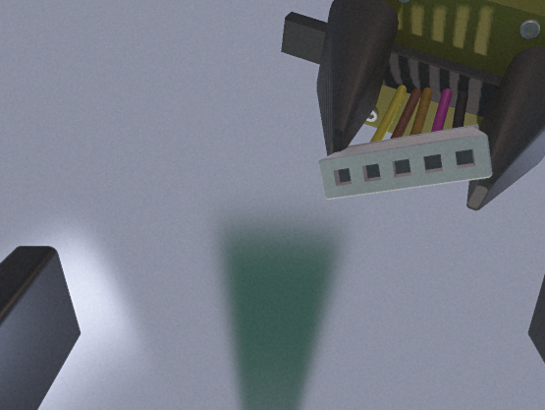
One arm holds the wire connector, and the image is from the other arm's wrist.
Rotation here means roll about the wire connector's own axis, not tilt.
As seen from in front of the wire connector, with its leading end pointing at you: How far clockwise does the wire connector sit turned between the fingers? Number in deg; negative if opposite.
-29
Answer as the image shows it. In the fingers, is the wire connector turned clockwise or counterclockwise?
counterclockwise
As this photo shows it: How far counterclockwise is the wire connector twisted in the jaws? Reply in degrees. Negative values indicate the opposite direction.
29
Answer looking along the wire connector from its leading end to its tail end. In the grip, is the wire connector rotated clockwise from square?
no
